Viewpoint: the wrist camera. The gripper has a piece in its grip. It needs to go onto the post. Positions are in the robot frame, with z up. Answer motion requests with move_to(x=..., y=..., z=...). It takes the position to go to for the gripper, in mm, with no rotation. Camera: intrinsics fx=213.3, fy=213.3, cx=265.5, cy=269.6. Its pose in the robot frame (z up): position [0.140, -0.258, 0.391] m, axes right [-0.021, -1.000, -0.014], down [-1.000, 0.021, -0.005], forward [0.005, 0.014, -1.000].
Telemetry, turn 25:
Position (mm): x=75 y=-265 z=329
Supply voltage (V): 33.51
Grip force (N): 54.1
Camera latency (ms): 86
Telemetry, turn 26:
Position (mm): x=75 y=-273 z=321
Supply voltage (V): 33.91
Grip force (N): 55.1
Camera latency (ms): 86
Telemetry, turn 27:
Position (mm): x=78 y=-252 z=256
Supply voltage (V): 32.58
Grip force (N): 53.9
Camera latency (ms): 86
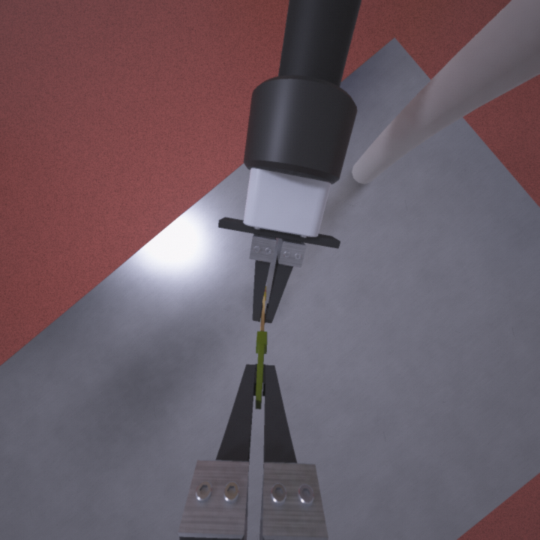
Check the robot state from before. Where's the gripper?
x=78 y=-252 z=256
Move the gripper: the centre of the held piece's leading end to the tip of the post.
move_to(x=79, y=-252, z=252)
